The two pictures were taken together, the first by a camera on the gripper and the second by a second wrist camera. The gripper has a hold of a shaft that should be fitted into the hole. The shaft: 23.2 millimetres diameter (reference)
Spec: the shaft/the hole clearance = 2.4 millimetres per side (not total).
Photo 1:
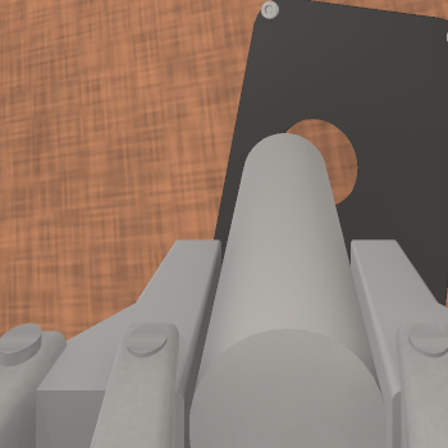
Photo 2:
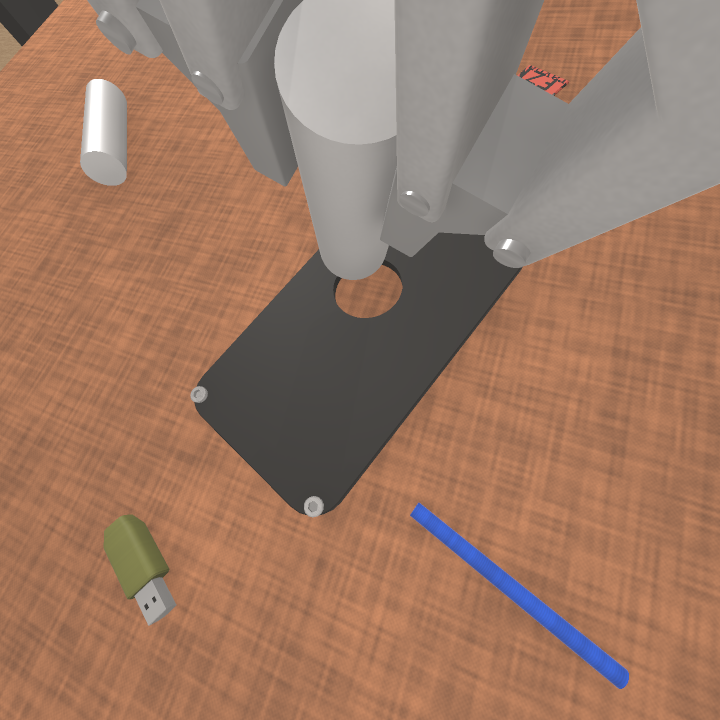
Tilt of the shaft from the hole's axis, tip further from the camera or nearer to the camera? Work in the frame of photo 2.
Further
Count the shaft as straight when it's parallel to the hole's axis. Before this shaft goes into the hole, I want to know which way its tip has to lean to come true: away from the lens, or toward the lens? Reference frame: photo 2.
Toward the lens
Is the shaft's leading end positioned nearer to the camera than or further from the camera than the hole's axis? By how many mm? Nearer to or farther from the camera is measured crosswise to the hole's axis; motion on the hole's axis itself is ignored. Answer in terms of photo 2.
2 mm further
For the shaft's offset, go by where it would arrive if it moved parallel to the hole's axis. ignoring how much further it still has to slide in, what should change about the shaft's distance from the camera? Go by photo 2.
make it closer
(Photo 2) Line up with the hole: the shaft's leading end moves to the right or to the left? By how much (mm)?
1 mm right
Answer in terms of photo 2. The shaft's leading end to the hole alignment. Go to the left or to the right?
Right
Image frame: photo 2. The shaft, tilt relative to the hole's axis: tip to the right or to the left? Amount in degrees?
6° left
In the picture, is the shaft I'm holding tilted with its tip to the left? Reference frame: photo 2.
Yes
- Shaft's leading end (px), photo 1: (284, 174)
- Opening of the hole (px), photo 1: (313, 164)
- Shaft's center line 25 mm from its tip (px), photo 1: (285, 222)
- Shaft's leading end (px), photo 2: (353, 246)
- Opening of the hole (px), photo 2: (367, 286)
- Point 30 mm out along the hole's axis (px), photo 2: (355, 236)
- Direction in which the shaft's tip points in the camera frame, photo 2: [0.00, 0.02, 1.00]
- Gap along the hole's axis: 23 mm
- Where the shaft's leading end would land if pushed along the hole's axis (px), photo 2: (362, 282)
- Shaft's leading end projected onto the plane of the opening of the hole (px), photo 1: (305, 160)
